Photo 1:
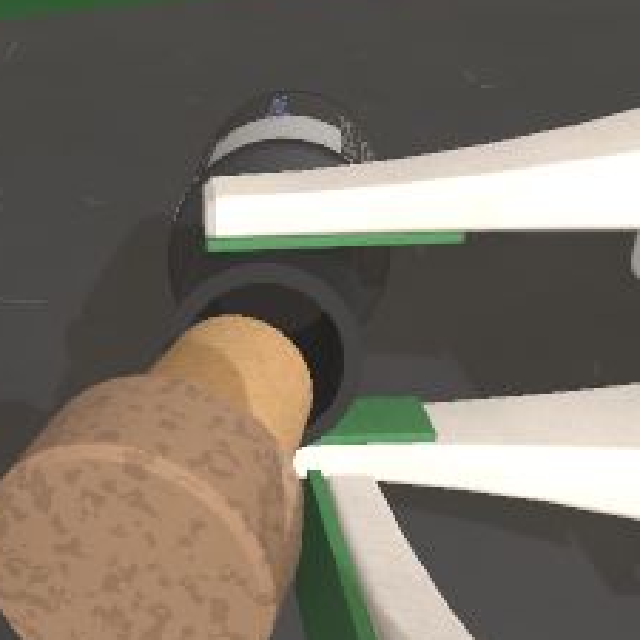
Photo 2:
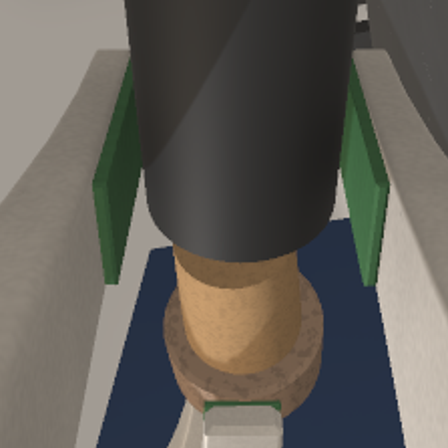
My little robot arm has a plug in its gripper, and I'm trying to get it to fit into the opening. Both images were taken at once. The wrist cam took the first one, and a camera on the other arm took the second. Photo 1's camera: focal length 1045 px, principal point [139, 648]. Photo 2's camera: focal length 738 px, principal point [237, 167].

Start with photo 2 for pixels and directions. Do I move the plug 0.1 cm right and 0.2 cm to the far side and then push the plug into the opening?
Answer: No. That move goes the wrong way. Tilt the plug's rear end 3.3° left and 10.4° to the near side, pivoting on its tip. Shift the plug 0.1 cm right and 0.2 cm to the near side. Then guide it straight in.
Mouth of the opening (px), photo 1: [261, 365]
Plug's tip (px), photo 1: [236, 389]
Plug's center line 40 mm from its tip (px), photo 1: [132, 566]
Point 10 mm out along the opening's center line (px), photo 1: [256, 394]
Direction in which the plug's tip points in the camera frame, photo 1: [0.32, -0.61, 0.72]
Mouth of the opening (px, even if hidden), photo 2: [240, 191]
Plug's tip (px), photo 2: [233, 234]
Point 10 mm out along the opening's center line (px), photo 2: [240, 240]
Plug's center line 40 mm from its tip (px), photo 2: [245, 346]
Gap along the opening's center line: 1.1 cm
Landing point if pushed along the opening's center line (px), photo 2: [232, 180]
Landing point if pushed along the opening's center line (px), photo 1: [242, 356]

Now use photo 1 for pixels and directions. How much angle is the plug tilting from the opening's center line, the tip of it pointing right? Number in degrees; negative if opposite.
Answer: 9.9

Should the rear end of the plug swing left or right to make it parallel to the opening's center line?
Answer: Right
